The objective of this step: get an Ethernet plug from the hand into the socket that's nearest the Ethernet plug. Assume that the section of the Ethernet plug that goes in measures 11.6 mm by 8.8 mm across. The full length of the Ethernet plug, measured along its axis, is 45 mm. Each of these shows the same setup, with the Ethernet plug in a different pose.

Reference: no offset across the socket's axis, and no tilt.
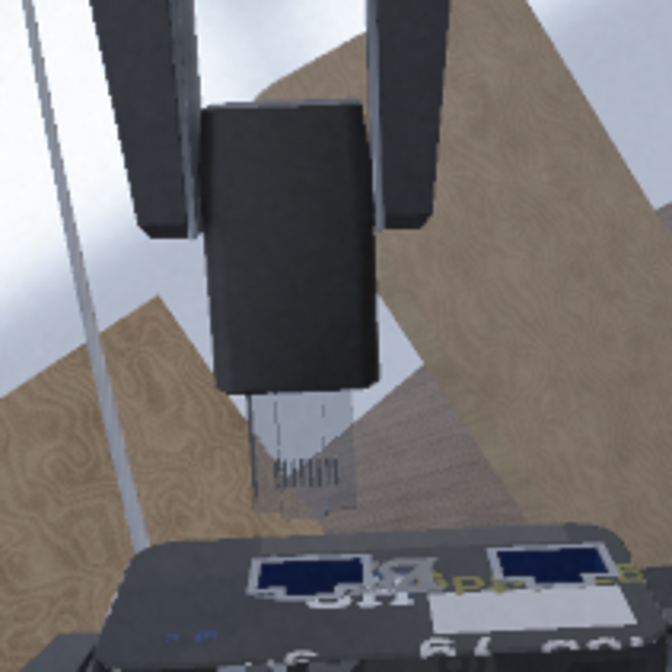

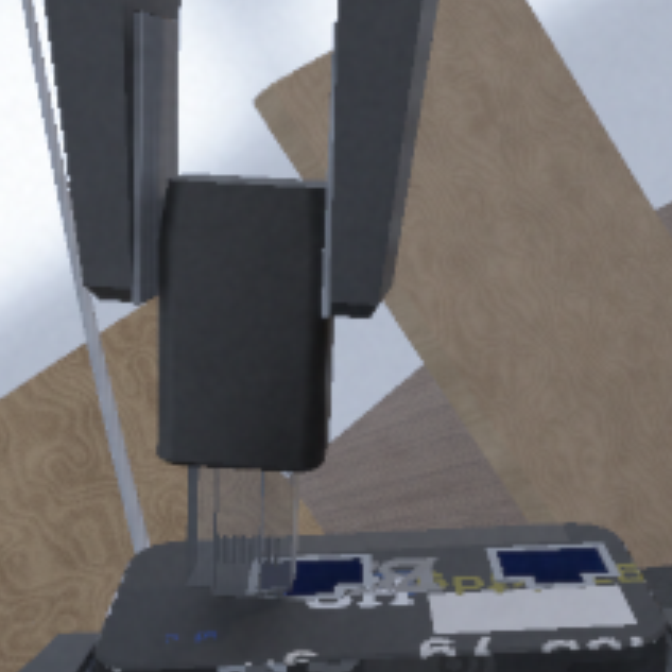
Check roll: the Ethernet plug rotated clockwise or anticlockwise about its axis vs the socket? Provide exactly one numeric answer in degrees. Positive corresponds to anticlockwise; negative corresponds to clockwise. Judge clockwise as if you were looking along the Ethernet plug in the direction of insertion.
-4
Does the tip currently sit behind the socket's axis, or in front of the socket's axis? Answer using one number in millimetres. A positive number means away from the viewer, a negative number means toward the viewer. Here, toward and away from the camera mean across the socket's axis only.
-3.7
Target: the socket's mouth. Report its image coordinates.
[310, 573]

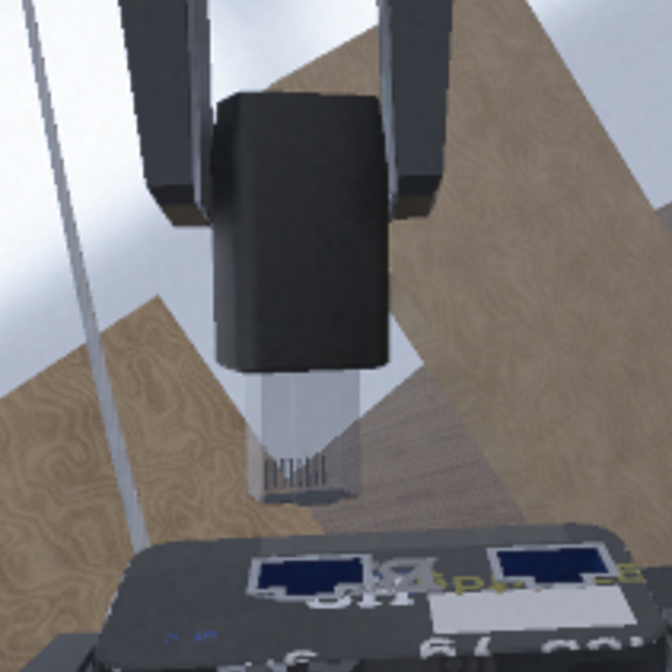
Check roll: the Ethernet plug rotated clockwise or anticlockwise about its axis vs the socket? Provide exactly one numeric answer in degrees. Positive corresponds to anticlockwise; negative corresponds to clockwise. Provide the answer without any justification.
20
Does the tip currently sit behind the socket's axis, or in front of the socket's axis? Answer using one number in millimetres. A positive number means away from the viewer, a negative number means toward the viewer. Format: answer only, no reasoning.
0.0
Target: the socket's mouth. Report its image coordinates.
[310, 573]

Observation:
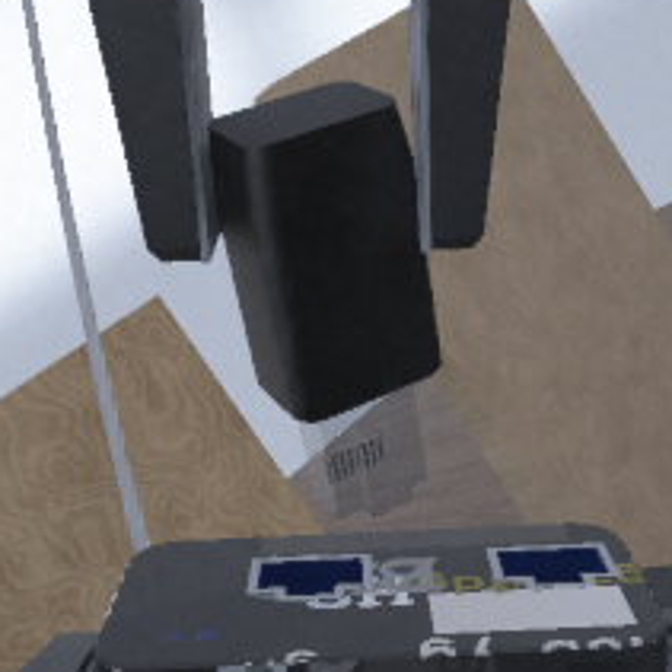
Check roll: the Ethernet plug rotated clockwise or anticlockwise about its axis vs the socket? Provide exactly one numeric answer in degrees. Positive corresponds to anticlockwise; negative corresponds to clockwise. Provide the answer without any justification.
26
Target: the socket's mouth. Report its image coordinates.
[310, 573]

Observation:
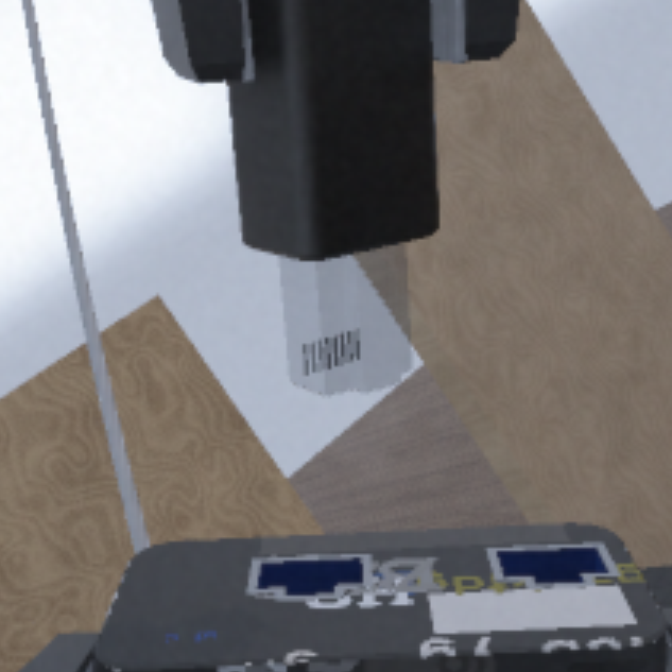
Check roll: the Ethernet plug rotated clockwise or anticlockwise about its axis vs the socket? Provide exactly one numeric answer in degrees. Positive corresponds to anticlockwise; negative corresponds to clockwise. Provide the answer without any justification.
36
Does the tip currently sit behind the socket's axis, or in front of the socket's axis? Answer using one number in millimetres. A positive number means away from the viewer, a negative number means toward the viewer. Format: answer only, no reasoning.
-5.3
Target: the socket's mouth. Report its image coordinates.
[310, 573]

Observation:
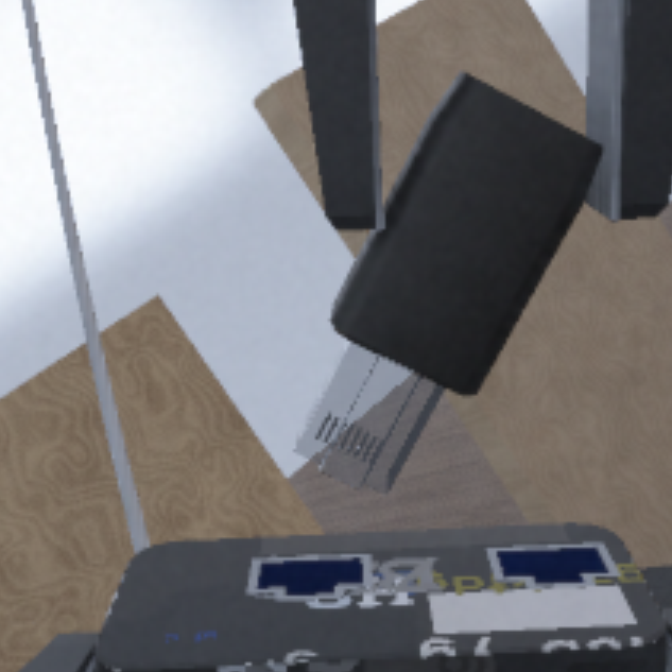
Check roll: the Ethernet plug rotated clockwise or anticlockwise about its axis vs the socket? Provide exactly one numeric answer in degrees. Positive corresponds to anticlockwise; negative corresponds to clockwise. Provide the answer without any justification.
-2
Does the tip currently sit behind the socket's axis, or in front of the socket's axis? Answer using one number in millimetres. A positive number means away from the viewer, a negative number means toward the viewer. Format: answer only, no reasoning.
0.1
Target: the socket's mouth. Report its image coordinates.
[310, 573]

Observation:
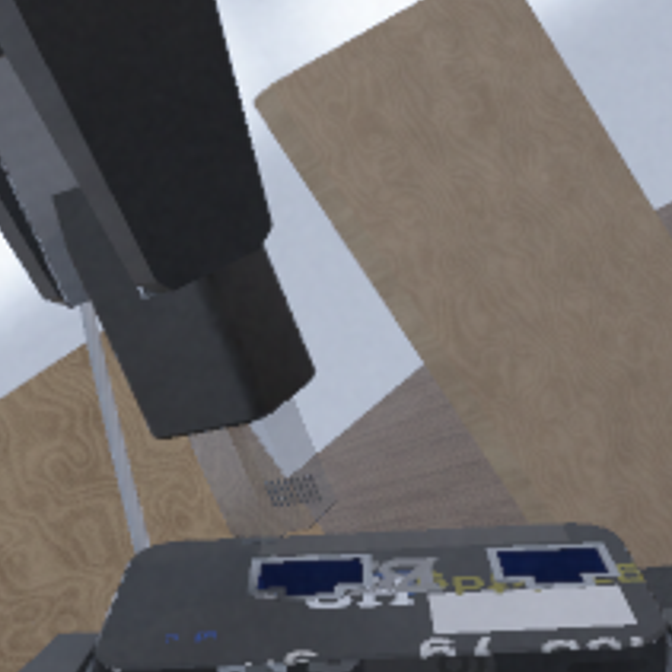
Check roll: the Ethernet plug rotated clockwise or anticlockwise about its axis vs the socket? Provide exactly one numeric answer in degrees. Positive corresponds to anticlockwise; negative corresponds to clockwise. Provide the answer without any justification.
-31
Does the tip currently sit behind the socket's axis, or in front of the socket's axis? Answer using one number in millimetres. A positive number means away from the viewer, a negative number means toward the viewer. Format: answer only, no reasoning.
3.5
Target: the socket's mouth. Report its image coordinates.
[310, 573]

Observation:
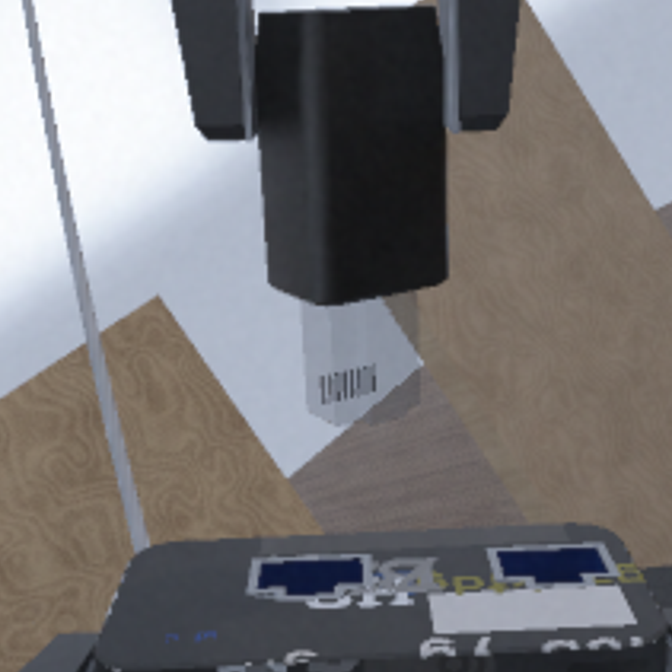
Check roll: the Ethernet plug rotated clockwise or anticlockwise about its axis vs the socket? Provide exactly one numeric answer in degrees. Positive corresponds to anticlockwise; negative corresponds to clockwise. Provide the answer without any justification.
31
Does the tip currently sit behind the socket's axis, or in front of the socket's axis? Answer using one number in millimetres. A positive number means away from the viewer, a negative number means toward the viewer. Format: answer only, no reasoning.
4.8
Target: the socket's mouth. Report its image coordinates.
[310, 573]
